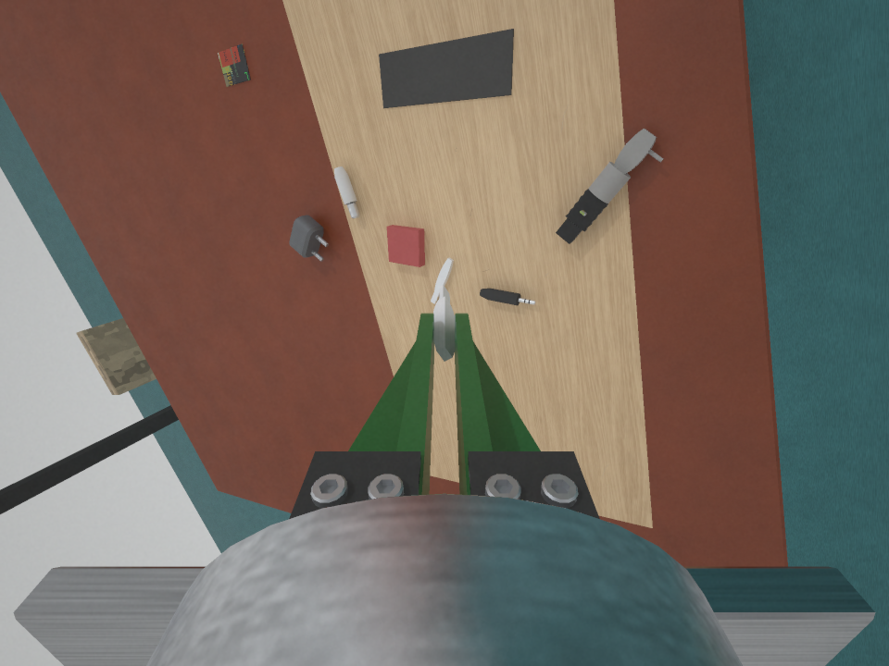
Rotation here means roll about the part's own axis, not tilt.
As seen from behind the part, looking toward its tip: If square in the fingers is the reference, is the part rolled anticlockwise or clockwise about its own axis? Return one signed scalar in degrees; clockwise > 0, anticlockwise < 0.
-32
